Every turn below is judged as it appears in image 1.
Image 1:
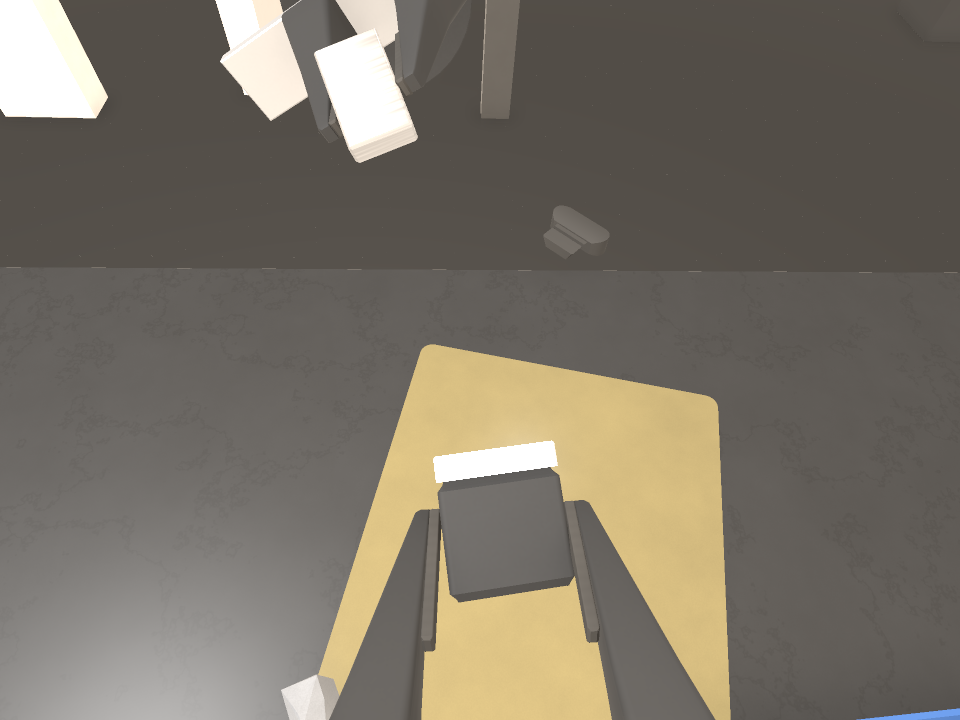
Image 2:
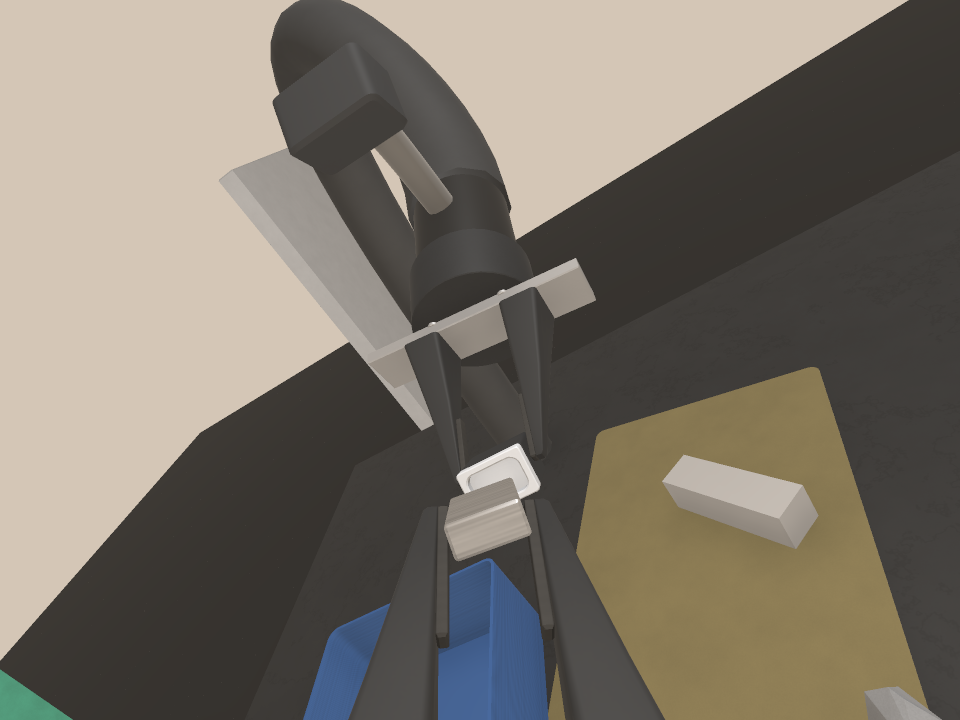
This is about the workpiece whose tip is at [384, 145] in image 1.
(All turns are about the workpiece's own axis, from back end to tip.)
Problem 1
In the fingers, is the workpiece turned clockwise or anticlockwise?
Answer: Clockwise

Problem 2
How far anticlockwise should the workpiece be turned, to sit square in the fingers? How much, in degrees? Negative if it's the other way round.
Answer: 16
